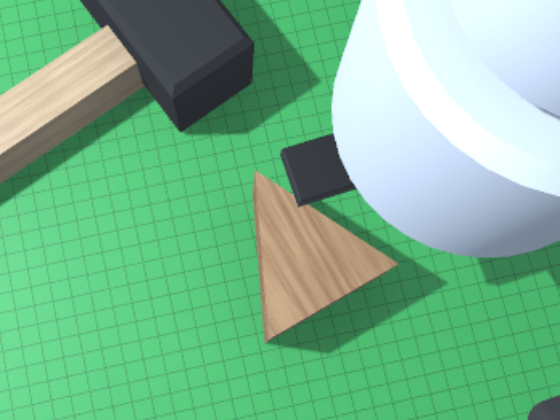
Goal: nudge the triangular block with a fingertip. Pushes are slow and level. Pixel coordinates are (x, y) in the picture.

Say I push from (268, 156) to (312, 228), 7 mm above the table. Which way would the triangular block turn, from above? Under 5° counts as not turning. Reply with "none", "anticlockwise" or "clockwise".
none
